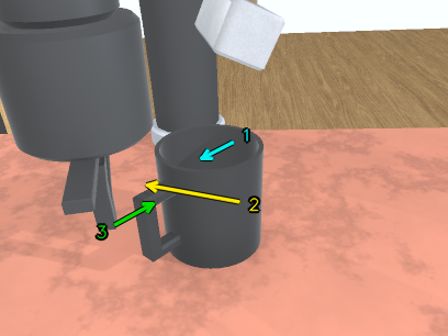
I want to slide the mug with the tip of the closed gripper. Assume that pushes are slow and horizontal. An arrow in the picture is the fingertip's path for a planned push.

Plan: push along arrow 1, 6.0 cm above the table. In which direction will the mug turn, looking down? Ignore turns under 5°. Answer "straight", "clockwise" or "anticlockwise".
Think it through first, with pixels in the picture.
The push goes from [232, 142] to [201, 158].
In the picture, it goes mostly left.
The center of mass is at [206, 204]. Projected to the push's height, it's at [204, 176].
The push's line passes above the center of mass.
Pushing left, above the center of mass, turns it counterclockwise.
Answer: anticlockwise
